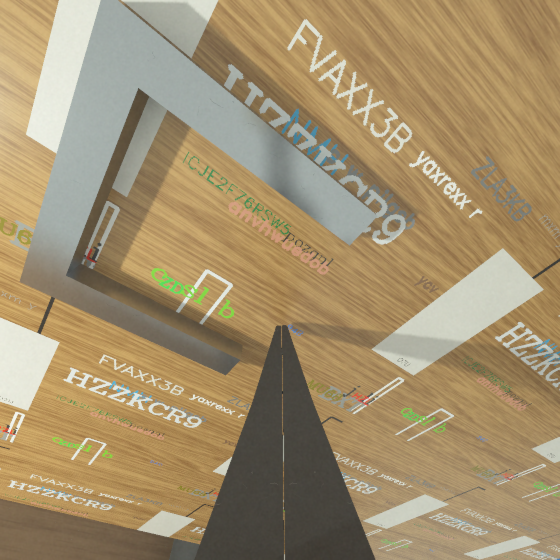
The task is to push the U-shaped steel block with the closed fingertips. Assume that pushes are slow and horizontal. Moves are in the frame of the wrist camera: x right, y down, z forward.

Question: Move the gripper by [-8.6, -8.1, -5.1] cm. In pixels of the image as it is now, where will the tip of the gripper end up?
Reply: [30, 116]

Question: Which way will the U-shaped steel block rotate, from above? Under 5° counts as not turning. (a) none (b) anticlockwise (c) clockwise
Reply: a

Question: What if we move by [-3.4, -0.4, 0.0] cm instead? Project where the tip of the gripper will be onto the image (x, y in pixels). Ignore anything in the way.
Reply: [217, 321]

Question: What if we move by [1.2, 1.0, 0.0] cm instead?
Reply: [305, 347]

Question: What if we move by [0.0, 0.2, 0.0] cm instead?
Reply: [281, 333]
